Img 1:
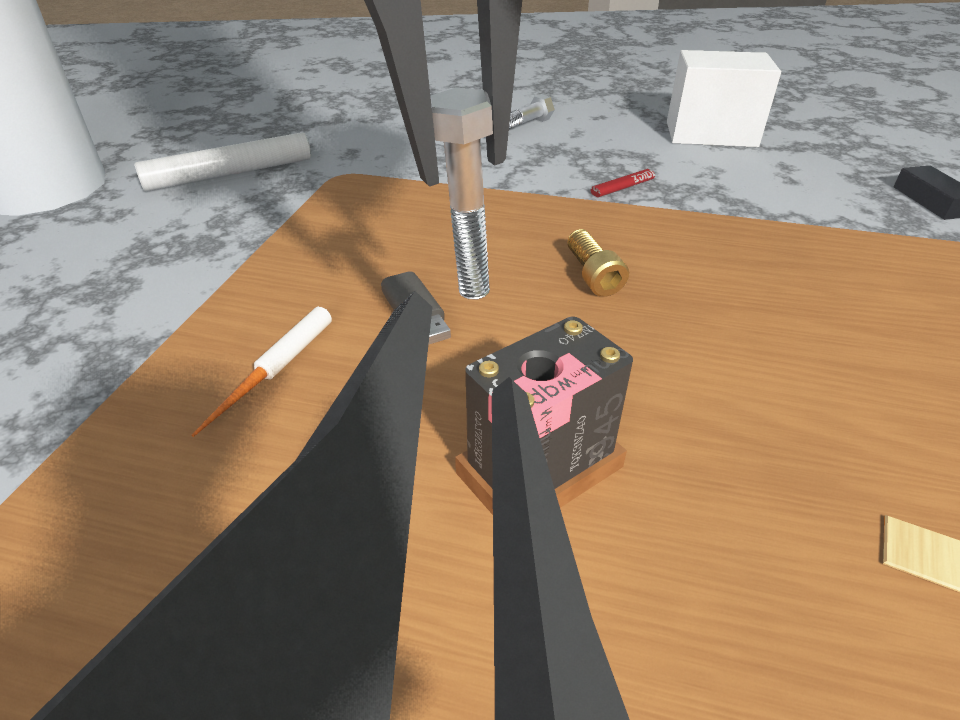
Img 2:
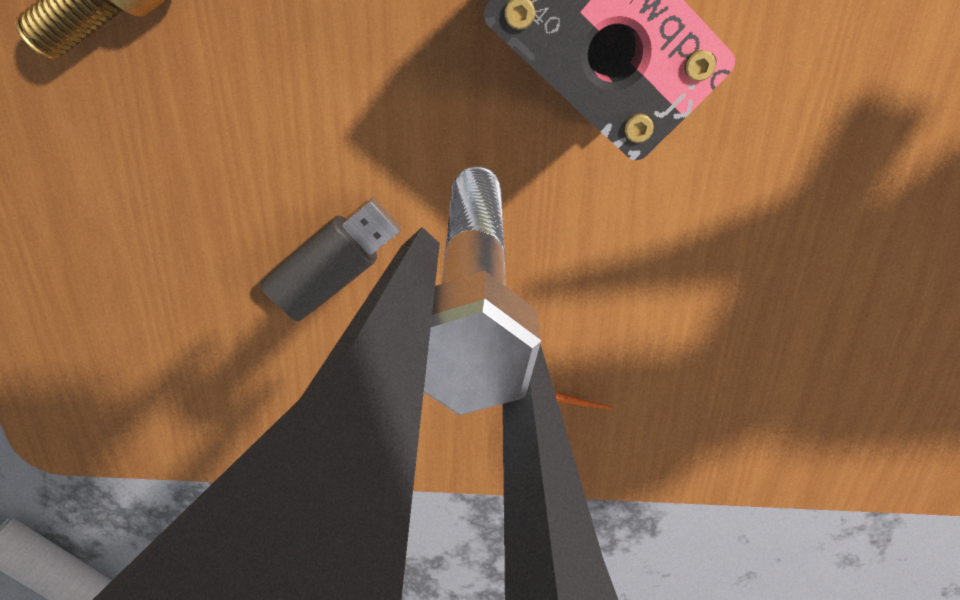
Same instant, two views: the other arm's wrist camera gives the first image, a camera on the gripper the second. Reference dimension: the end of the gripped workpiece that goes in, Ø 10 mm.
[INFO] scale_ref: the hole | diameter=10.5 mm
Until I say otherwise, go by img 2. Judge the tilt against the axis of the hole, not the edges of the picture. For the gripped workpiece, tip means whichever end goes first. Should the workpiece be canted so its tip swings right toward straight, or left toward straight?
Right

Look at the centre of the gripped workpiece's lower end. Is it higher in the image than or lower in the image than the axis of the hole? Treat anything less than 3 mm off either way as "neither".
Lower

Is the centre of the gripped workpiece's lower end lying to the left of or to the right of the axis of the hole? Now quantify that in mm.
Left, 26.4 mm

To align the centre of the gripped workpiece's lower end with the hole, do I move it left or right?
Right

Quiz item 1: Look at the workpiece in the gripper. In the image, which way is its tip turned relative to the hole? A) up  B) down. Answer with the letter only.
A

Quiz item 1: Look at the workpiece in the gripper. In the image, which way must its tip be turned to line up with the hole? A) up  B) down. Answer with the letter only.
B
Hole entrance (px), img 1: [540, 365]
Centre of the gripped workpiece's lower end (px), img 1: [474, 291]
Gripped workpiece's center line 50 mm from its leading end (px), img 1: [461, 137]
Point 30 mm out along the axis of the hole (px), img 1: [547, 275]
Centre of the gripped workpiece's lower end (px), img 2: [476, 188]
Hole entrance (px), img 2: [616, 54]
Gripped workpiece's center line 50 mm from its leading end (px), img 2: [472, 321]
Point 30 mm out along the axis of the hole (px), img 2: [644, 79]
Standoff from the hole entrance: 3.6 mm
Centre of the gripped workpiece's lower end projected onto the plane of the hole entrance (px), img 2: [477, 183]
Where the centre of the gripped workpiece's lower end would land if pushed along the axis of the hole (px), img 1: [474, 300]

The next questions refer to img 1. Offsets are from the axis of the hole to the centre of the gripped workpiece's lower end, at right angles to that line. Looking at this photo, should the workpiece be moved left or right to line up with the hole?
It should be moved right.
